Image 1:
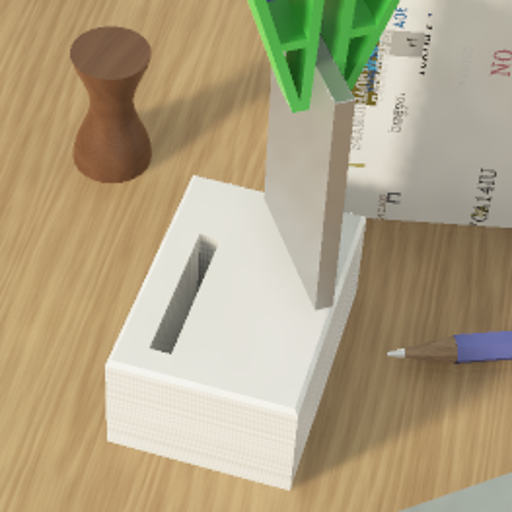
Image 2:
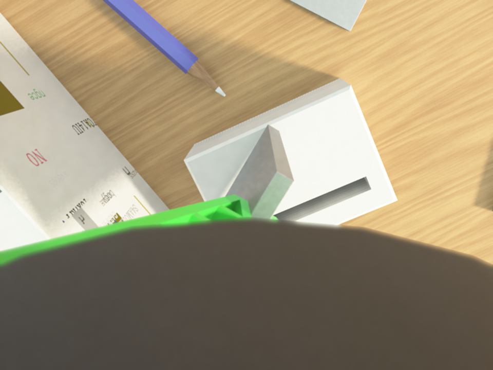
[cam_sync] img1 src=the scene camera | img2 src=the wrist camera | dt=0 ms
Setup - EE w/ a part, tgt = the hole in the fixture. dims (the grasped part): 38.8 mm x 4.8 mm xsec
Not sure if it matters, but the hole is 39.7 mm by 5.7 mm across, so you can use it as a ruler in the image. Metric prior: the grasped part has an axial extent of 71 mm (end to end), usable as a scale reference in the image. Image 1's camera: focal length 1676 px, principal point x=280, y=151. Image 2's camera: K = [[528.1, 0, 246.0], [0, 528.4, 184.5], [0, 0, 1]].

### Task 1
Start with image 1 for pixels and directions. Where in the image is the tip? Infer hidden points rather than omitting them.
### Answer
x=297, y=251
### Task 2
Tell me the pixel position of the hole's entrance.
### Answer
x=186, y=291
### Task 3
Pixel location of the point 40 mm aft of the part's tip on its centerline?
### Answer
x=306, y=141
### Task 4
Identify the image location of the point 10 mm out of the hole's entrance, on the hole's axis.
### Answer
x=186, y=264
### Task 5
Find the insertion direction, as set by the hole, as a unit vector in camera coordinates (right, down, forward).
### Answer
[-0.06, 0.71, 0.70]
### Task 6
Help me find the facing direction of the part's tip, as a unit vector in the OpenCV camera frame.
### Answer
[-0.05, 0.69, 0.72]
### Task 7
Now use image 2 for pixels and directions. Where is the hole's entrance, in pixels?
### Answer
x=319, y=203
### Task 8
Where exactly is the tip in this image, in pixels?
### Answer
x=246, y=172
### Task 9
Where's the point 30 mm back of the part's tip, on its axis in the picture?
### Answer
x=246, y=194
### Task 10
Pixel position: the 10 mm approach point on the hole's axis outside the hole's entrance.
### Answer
x=322, y=211
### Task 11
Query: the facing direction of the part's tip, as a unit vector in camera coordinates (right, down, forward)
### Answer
[0.01, -0.27, 0.96]
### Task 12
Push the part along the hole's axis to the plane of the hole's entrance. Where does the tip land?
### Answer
x=247, y=170
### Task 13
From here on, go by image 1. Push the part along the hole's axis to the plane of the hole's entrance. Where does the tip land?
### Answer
x=297, y=257
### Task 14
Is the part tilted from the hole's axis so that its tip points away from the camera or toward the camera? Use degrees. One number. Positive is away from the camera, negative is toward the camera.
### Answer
2
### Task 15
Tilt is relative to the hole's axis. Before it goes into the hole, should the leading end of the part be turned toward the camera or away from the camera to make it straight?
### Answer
toward
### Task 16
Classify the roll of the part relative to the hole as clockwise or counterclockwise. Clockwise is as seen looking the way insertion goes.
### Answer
counterclockwise
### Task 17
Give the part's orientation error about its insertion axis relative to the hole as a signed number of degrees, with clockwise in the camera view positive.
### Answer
-35°
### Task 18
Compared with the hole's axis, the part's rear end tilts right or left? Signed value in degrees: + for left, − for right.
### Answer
1
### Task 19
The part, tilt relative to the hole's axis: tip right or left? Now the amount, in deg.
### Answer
right, 1 degree
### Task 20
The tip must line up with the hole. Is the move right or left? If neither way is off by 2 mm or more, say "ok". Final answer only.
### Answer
left
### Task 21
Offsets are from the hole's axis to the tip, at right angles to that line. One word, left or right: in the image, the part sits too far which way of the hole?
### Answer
right
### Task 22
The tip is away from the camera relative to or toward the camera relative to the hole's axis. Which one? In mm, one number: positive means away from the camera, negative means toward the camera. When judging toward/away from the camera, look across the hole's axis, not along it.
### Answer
13.8
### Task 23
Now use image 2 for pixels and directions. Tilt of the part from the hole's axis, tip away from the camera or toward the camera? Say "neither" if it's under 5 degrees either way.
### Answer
neither
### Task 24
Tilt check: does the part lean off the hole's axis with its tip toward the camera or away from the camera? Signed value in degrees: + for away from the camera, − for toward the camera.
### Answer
1
